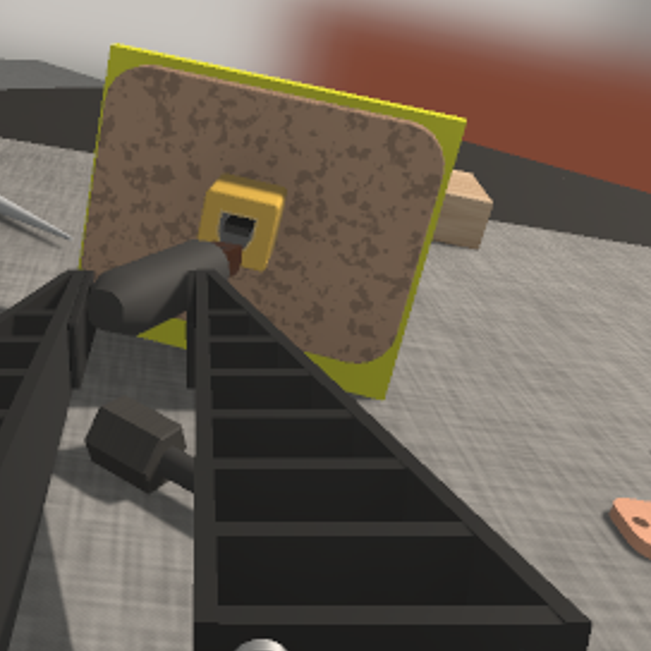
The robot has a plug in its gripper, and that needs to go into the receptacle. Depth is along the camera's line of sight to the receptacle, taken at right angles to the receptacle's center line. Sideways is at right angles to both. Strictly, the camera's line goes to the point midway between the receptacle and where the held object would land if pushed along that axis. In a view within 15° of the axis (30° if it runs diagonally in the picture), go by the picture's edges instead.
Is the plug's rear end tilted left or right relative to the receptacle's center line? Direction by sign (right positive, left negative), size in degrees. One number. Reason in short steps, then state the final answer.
Leading end at [227, 257]
30 mm back along its center line: [160, 286]
If it were straight, that would be at [202, 299]
The difference has a component of 43.6 px left
At about 4.77 px/mm, that's 43.6 / 4.77 = 9.1 mm
Its rear end leans asin(9.1 / 30) = 18° that way, so its leading end points right
So: -18
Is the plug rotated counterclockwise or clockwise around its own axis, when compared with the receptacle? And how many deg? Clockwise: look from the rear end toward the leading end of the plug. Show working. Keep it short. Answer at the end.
Across its leading end, its midline runs from [227, 271] to [228, 242]
Matched to the receptacle, that would run from [224, 271] to [230, 243]
So it's rolled about 11° counterclockwise
So: counterclockwise, 11°
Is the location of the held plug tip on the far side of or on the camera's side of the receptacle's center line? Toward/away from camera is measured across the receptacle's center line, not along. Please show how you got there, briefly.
Leading end at [227, 257], receptacle at [235, 231]
Gap along the axis ≈ 8.1 mm
Pushed straight in, it lands at [233, 247]
Its miss has a component of 15.5 px away from the camera
Scale that way ≈ 3.82 px/mm
Offset = 15.5 / 3.82 = 4.1 mm
So: far side
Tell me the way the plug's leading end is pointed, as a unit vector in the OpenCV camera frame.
[0.50, -0.22, 0.84]
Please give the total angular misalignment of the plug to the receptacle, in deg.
19°
